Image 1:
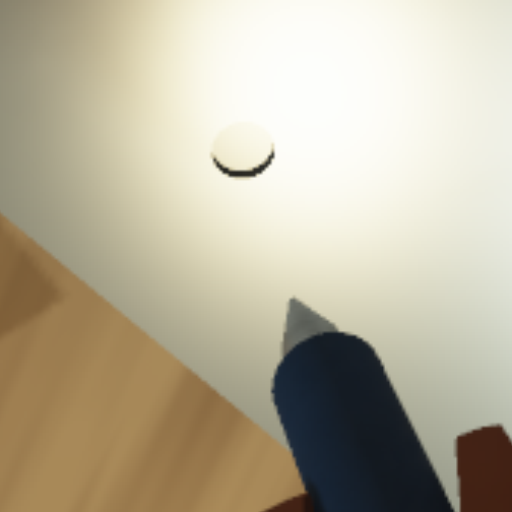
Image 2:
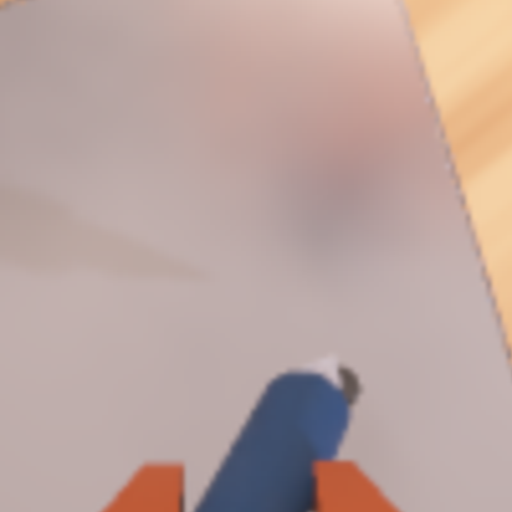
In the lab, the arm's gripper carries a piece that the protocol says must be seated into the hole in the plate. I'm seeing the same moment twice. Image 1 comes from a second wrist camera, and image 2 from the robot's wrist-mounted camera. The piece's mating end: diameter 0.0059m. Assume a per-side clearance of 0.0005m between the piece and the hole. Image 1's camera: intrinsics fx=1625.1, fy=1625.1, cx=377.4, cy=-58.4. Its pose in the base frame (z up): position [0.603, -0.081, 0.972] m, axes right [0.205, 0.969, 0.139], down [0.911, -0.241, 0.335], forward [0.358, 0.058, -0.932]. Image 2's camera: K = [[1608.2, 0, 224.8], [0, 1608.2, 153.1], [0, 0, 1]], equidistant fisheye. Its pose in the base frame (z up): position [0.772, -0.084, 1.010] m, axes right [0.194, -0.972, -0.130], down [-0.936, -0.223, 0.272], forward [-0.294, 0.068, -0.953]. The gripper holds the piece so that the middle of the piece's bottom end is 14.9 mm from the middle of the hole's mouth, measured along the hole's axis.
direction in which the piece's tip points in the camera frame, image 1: [-0.25, -0.27, 0.93]
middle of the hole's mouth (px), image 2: (334, 388)
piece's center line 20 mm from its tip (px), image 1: (338, 407)
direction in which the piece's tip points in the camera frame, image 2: [0.26, -0.27, 0.93]
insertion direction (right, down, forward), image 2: [0.13, -0.27, 0.95]

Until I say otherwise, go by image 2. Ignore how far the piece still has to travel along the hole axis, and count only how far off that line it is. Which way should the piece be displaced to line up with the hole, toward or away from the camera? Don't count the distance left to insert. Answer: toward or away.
away

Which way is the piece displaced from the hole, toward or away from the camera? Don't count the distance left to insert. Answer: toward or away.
toward
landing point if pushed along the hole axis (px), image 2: (339, 314)
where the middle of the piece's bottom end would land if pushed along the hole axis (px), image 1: (280, 228)
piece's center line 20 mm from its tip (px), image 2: (296, 428)
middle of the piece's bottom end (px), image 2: (331, 359)

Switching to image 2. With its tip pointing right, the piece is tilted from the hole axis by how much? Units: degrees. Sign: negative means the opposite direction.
7.3
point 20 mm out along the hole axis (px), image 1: (256, 244)
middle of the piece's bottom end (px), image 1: (293, 301)
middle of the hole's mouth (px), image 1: (243, 150)
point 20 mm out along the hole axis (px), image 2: (323, 455)
